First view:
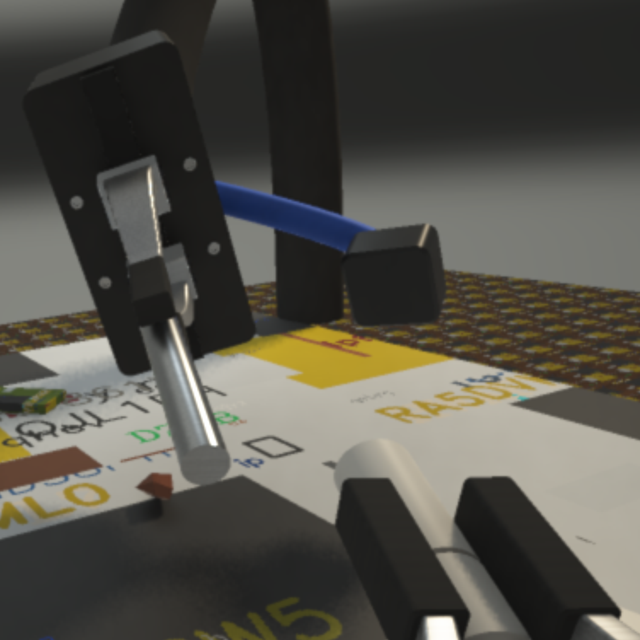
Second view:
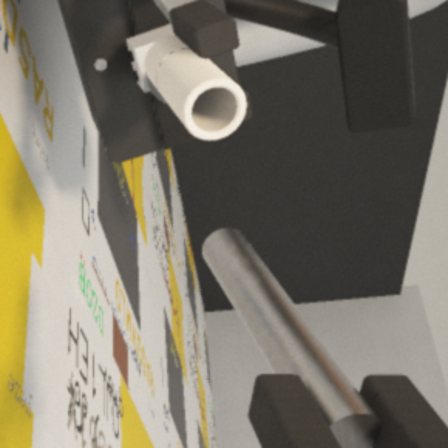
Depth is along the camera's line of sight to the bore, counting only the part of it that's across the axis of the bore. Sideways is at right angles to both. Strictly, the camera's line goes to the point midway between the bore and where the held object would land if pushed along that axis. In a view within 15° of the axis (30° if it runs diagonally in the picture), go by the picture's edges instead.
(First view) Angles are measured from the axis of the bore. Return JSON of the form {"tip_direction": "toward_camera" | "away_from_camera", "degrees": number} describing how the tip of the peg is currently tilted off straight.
{"tip_direction": "away_from_camera", "degrees": 3.4}
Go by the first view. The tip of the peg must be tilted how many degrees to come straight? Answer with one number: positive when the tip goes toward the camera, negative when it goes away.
+3.4°
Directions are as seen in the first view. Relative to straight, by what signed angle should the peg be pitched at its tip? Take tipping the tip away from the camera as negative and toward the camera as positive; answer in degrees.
+3.4°
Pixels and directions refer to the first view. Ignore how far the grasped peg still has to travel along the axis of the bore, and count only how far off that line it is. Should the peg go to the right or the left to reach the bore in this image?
The right
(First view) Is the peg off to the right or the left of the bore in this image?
The left
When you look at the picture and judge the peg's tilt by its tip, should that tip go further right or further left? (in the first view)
The tip should go further left.
